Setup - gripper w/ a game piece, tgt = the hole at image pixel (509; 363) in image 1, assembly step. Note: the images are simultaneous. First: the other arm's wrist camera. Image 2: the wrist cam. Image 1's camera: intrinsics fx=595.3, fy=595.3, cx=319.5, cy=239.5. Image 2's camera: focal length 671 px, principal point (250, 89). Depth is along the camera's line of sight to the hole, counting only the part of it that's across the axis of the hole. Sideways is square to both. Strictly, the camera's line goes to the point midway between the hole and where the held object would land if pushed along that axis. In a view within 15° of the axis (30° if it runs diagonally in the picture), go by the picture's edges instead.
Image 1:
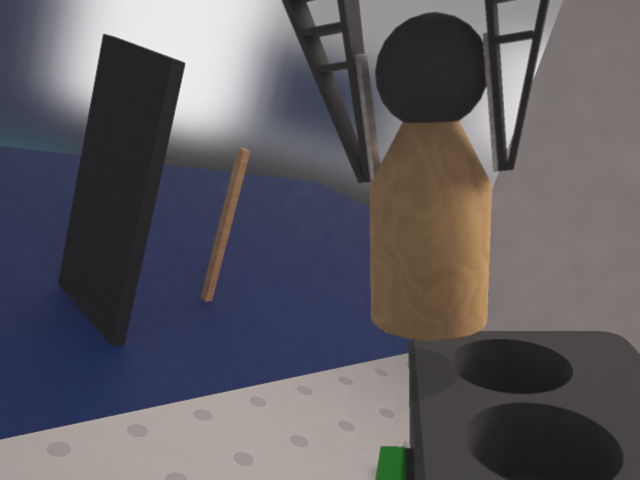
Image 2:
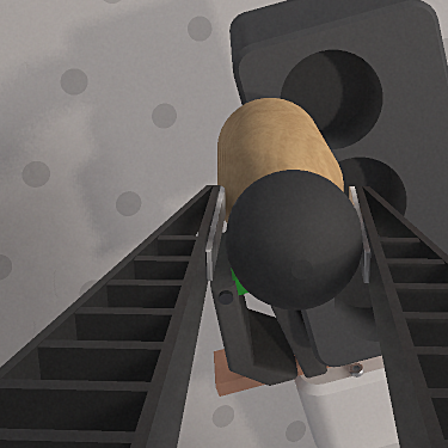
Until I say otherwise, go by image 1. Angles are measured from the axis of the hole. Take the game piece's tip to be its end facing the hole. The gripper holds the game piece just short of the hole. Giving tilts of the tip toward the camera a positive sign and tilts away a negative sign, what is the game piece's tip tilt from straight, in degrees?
+3°
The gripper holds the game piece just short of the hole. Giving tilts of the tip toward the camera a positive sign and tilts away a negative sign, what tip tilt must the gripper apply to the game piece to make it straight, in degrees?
-3°
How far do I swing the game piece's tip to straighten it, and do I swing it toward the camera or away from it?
3°, away from the camera
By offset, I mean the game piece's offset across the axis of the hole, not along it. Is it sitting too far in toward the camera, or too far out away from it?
Too far in toward the camera
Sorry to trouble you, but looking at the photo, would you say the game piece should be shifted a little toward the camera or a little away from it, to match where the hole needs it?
away
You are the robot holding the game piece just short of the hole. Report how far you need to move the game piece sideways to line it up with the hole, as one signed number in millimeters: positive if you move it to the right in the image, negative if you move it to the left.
+19.3 mm
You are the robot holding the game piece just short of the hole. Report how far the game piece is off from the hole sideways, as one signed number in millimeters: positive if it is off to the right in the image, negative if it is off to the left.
-19.3 mm
